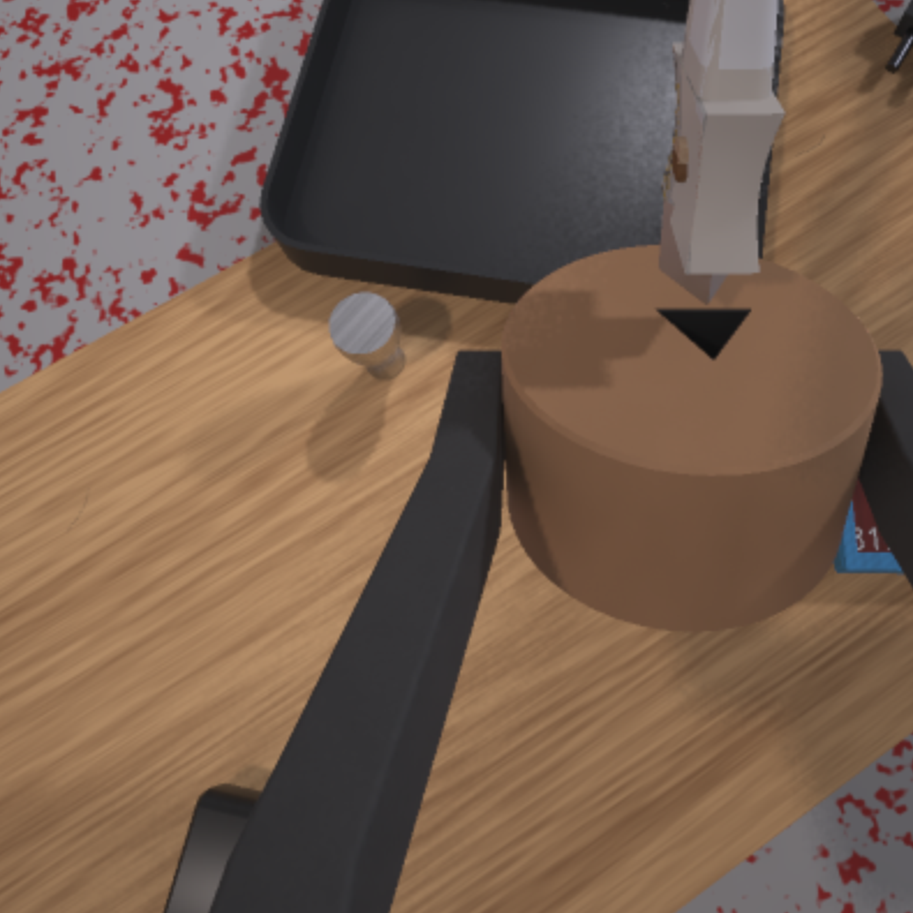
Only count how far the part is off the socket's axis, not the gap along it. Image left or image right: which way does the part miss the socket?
Image left
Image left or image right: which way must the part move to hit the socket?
Image right
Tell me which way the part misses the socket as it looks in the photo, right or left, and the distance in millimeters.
Left, 2.0 millimeters
